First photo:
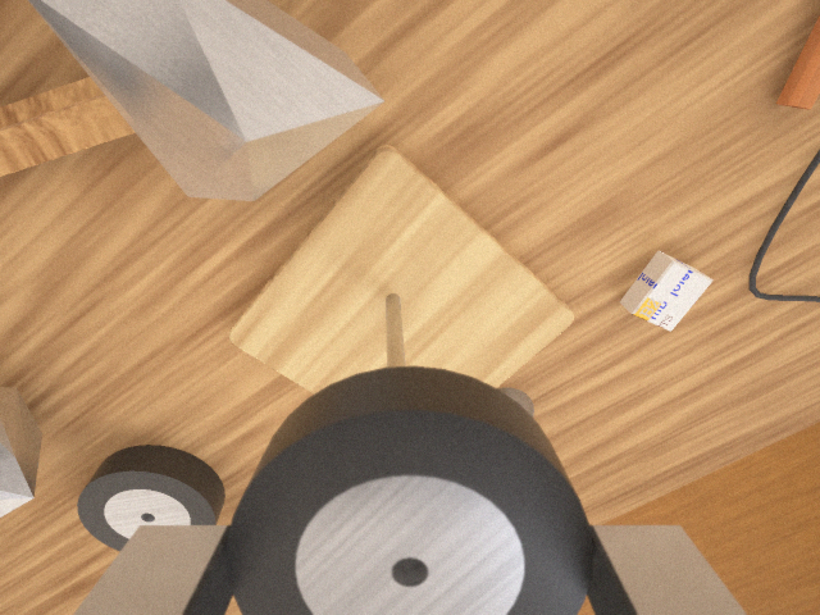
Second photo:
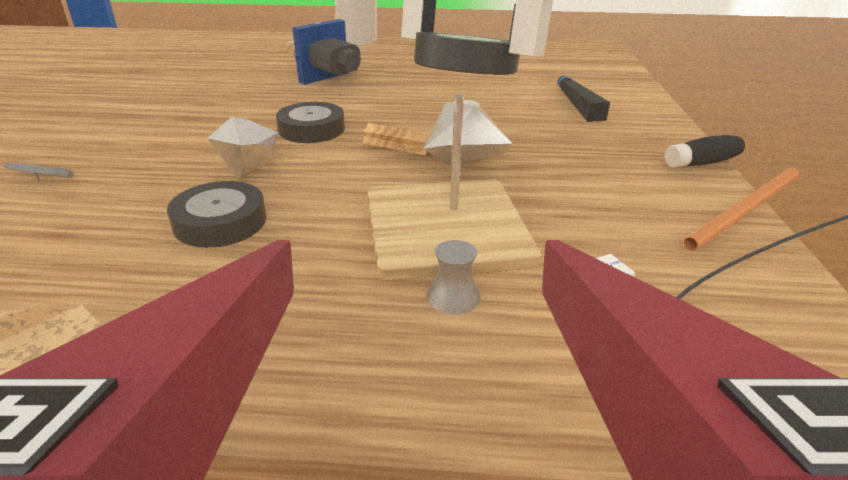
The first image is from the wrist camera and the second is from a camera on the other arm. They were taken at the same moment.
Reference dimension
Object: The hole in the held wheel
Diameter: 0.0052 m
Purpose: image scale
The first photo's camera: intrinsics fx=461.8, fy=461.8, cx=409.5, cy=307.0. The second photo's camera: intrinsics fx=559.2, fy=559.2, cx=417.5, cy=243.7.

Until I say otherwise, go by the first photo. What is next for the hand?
Swing the held wheel's rear end 2.7° right and 11.1° away from the camera, pivoting on its leading end. Move the held wheel 1 mm left and 2 mm away from the camera. Then guide it straight on.
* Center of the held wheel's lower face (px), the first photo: [409, 502]
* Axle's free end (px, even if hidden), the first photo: [400, 452]
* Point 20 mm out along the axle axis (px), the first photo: [405, 546]
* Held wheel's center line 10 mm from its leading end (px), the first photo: [409, 550]
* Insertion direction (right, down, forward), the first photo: [-0.05, -0.47, 0.88]
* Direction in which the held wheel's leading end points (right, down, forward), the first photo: [0.00, -0.29, 0.96]
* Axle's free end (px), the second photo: [459, 95]
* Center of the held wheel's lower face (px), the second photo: [465, 67]
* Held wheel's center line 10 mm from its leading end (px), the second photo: [467, 46]
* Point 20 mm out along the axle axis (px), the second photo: [461, 55]
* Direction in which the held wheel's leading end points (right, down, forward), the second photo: [-0.09, 0.92, 0.39]
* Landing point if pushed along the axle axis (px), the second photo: [463, 95]
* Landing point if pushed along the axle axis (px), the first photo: [406, 443]
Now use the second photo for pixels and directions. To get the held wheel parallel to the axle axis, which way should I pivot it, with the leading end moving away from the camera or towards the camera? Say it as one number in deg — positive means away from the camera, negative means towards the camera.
10.8
